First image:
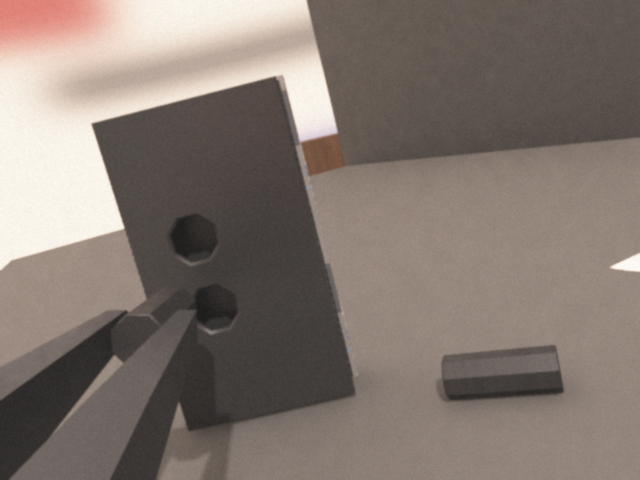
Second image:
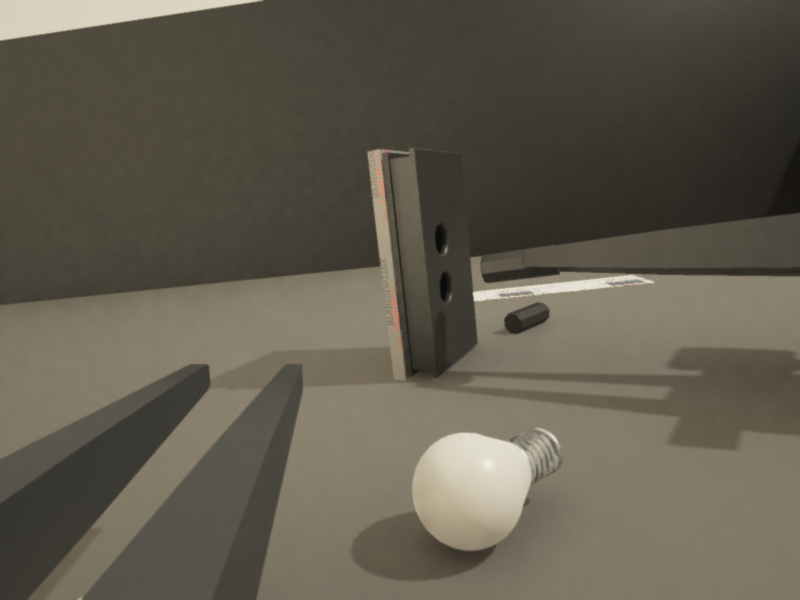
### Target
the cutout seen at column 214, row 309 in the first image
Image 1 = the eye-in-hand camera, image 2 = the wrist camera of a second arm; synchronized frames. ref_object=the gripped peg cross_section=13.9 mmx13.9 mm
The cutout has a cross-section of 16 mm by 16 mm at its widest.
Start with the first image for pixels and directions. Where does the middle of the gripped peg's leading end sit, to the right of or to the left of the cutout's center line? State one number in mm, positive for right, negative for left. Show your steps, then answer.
Tip at (174, 308), cutout at (214, 309)
Gap along the axis ≈ 24.3 mm
Pushed straight in, it lands at (191, 287)
Its miss has a component of 21.4 px left
Scale that way ≈ 2.8 px/mm
Offset = 21.4 / 2.8 = 7.6 mm
So: -7.6
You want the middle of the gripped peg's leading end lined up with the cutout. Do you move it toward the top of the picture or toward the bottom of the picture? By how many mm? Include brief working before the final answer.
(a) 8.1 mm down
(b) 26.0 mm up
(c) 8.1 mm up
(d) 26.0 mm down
Tip at (174, 308), cutout at (214, 309)
Gap along the axis ≈ 24.3 mm
Pushed straight in, it lands at (191, 287)
Its miss has a component of 21.8 px toward the top of the picture
Scale that way ≈ 2.7 px/mm
Offset = 21.8 / 2.7 = 8.1 mm
So: a
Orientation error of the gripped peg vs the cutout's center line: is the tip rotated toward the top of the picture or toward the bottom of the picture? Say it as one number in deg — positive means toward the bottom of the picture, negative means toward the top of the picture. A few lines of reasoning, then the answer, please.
Tip at (174, 308)
30 mm back along its center line: (146, 334)
If it were straight, that would be at (145, 343)
The difference has a component of 9.2 px toward the top of the picture
At about 3.64 px/mm, that's 9.2 / 3.64 = 2.5 mm
Its back end leans asin(2.5 / 30) = 5° that way, so its tip points toward the bottom of the picture
So: 5
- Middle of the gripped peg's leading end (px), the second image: (484, 269)
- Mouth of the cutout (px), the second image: (446, 287)
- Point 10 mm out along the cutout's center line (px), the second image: (463, 287)
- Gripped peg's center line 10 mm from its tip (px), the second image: (503, 267)
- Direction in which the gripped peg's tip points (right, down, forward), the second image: [-0.89, 0.10, 0.45]
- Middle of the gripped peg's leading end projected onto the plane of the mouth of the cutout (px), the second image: (440, 271)
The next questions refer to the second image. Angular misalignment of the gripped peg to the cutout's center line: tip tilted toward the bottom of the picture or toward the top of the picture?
Down
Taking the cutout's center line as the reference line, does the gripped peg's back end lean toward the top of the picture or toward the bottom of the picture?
Up
